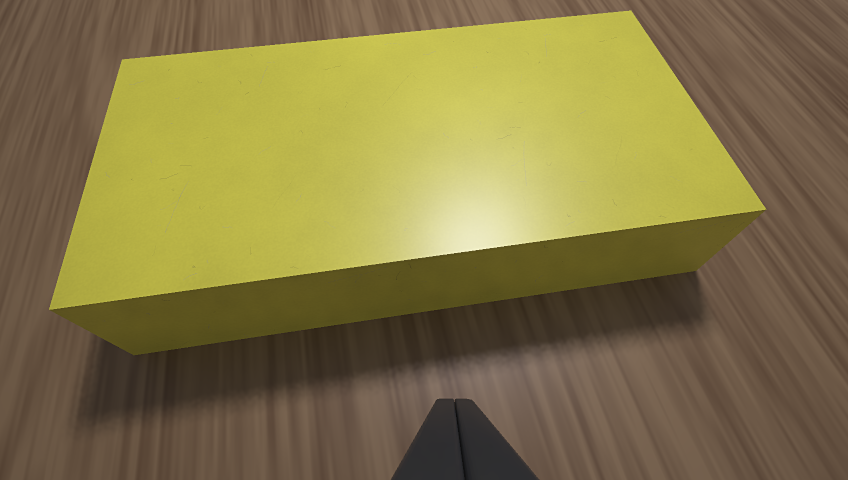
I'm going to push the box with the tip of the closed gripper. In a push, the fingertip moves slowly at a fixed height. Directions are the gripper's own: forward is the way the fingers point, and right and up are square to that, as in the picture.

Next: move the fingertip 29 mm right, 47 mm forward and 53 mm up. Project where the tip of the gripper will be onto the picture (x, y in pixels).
[519, 228]

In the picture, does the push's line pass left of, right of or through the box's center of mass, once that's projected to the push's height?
Right of it

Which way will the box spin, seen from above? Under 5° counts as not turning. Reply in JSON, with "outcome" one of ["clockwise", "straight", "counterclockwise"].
{"outcome": "counterclockwise"}
